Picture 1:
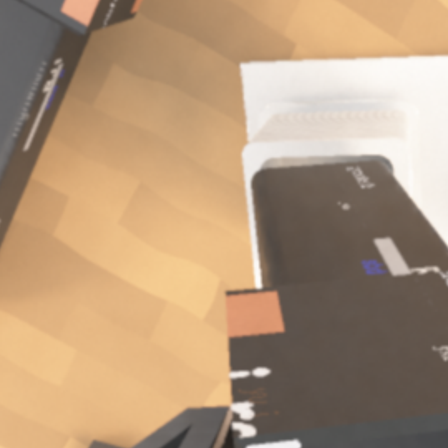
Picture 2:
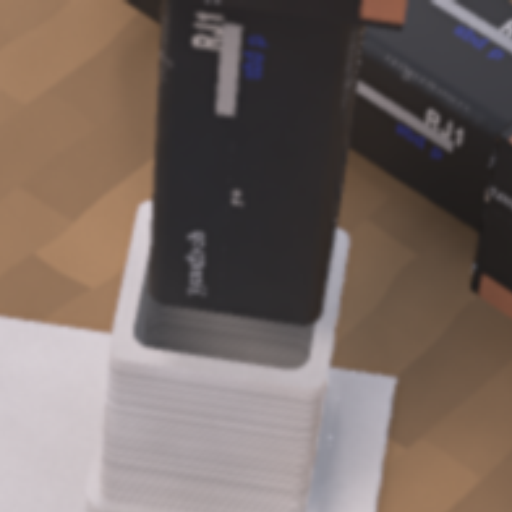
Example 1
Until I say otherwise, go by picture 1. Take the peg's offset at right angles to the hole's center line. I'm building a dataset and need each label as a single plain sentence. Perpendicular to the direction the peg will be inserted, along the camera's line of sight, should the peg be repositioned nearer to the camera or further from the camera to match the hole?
It should be repositioned further from the camera.

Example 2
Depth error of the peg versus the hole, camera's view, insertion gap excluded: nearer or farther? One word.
nearer

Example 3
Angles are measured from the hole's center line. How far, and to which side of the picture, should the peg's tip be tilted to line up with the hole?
10° to the right

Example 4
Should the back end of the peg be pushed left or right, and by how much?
Left, 10°

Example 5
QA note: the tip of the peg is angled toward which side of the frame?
Left

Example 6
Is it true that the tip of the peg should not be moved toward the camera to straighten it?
No
